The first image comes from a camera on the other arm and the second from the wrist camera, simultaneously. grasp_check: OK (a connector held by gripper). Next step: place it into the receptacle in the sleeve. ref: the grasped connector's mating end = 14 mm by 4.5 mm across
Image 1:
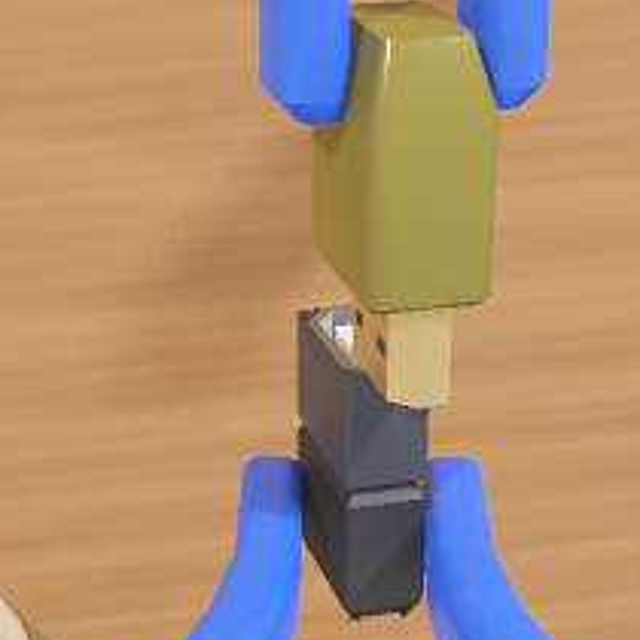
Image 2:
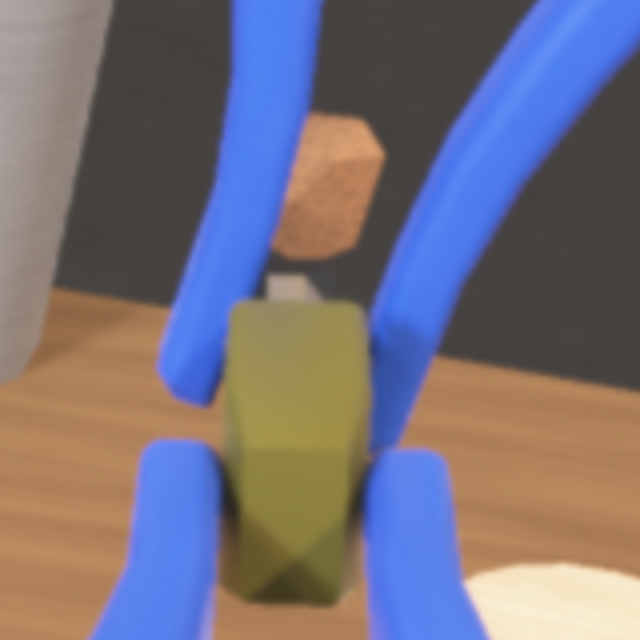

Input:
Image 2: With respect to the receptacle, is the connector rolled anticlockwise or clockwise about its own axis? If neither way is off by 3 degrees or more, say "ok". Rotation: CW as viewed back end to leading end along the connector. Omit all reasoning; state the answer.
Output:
ok
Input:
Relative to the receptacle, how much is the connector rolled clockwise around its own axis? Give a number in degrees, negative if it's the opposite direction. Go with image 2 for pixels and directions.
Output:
0.0
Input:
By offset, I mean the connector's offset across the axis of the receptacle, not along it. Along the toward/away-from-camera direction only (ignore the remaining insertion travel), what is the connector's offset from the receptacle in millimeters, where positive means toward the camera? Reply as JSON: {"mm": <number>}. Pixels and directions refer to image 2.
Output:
{"mm": 8.7}
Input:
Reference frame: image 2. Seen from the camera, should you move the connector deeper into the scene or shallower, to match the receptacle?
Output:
Deeper
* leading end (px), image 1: (394, 376)
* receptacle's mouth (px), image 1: (361, 340)
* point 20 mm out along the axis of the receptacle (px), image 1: (364, 114)
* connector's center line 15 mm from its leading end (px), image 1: (399, 203)
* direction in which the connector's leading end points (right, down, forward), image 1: [0.00, 0.89, 0.45]
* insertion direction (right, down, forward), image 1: [0.00, 0.89, 0.45]
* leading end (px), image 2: (293, 357)
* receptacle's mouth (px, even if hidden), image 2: (291, 454)
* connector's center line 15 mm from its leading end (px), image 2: (293, 437)
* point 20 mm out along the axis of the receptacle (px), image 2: (291, 573)
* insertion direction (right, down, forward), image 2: [0.04, -0.44, 0.90]
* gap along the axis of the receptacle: 0.2 mm
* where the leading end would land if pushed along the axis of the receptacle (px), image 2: (293, 356)
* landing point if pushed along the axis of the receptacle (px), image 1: (394, 378)
